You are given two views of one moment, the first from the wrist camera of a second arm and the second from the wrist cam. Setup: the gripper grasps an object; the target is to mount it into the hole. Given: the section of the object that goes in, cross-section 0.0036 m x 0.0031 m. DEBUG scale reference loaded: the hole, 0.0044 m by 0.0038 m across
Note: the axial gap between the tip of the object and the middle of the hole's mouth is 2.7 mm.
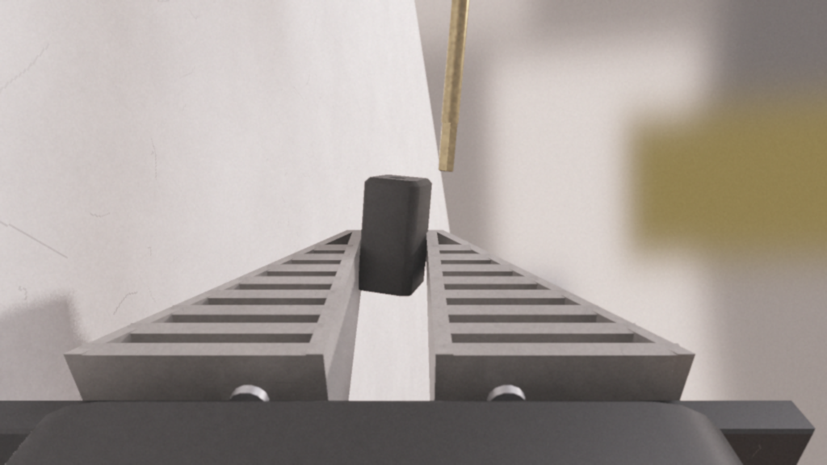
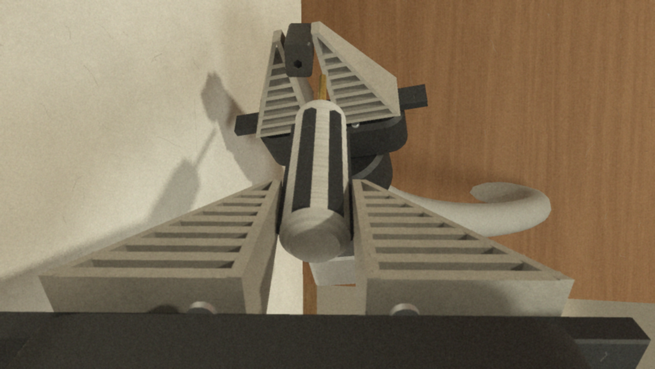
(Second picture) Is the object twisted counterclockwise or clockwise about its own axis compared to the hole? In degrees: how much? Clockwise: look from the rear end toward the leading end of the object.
Hard to tell from this view: probably between 1° clockwise and 31° counterclockwise. I'd look again from closer, or from another side.

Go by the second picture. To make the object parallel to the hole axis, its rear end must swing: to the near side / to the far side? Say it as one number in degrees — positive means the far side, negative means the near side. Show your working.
If it were straight, the object would be seen about 25° from end-on
It's seen about 25° from end-on
Its rear end leans 25 - 25 = 0°
=> 0

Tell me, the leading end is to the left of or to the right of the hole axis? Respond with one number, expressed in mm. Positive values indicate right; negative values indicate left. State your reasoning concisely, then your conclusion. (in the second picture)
Leading end at x=322, y=77, hole at x=297, y=64
Gap along the axis ≈ 2.7 mm
Pushed straight in, it lands at x=323, y=74
Its miss has a component of 26.2 px right
Scale that way ≈ 2.12 px/mm
Offset = 26.2 / 2.12 = 12.4 mm
=> 12.4

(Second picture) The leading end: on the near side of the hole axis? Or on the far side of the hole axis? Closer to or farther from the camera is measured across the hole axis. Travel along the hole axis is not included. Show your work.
The second picture: leading end at x=322, y=77, hole at x=297, y=64
The first picture: leading end at x=445, y=171, hole at x=397, y=177
Let g be the gap along the axis, d the offset away from the second picture's camera, and s the offset to the right in the second picture
s ≈ 12.3 mm
In the second picture it looks 3.4 mm out along the axis: 0.41 g + 0.91 d - 0.07 s = 3.4
In the first picture it looks 2.1 mm out along the axis: 1.0 g - 0.06 d - 0.03 s = 2.1
Solving: g = 2.7 mm, d = 3.5 mm
=> Far side
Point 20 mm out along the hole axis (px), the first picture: x=403, y=87
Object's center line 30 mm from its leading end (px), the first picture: x=458, y=22
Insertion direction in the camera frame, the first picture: [-0.08, 0.98, 0.16]
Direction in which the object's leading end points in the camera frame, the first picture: [-0.08, 0.98, 0.16]
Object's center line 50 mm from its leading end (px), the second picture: x=319, y=135
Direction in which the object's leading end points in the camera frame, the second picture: [0.01, -0.64, 0.77]
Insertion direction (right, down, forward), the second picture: [0.01, -0.64, 0.77]
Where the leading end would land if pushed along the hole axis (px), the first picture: x=444, y=183

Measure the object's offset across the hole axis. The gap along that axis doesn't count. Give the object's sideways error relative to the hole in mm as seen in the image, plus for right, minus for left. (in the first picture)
+10.4 mm

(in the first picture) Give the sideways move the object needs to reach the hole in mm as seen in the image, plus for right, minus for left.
-10.4 mm

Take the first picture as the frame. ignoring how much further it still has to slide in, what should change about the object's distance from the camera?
make it farther

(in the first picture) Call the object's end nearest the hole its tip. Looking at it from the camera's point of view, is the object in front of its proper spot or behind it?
front
